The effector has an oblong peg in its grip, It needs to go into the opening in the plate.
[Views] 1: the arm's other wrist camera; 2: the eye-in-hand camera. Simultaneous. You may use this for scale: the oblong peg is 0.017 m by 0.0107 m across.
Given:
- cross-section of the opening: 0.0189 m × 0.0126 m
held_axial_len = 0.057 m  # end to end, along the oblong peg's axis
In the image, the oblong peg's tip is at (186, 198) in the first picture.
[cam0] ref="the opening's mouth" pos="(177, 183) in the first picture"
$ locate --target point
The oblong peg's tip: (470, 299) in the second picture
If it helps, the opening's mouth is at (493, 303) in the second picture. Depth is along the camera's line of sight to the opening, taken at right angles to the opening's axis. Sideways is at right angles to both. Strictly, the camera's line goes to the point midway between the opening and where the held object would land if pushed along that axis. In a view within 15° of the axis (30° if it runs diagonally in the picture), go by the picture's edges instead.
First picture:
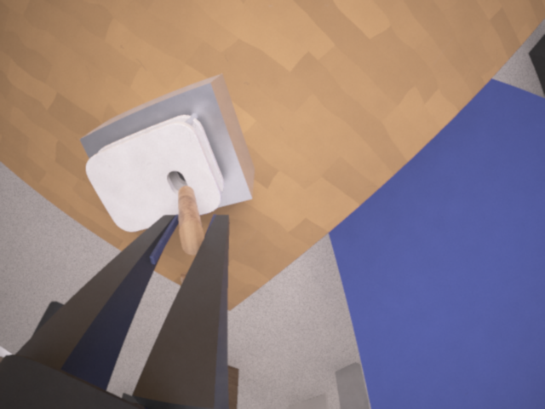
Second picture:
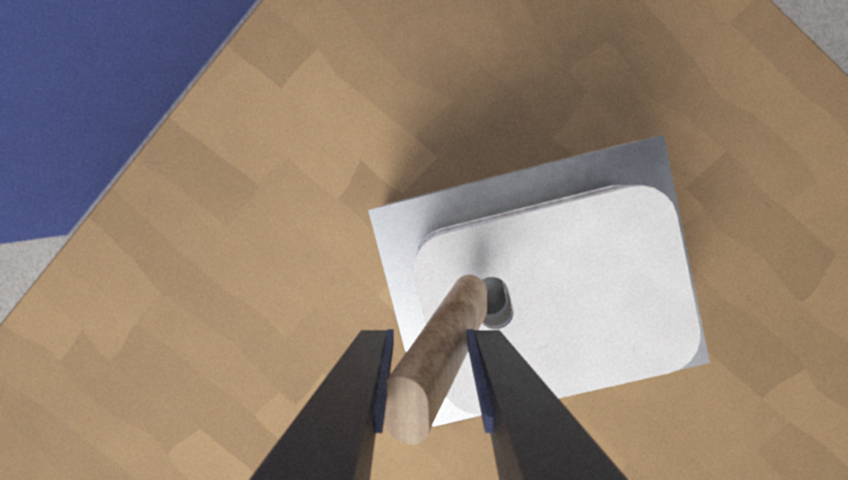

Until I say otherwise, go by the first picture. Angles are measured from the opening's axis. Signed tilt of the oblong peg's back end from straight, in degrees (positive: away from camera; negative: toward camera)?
-20.0°
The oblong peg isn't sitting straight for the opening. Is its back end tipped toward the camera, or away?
Toward
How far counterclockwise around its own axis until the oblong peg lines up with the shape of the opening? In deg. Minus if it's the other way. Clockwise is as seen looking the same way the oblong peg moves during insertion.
14.4
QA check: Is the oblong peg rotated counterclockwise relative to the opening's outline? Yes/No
No
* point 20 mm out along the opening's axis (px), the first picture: (169, 199)
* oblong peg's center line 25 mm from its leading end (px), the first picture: (188, 212)
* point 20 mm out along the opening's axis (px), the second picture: (501, 319)
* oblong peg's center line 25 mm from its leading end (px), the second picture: (448, 337)
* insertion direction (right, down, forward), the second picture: [0.03, -0.11, 0.99]
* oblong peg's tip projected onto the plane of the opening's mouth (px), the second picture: (467, 290)
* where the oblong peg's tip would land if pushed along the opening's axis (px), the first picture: (191, 188)
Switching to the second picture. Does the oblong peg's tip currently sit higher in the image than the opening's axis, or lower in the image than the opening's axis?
higher
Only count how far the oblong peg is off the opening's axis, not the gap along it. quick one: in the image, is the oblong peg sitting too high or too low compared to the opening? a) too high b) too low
a
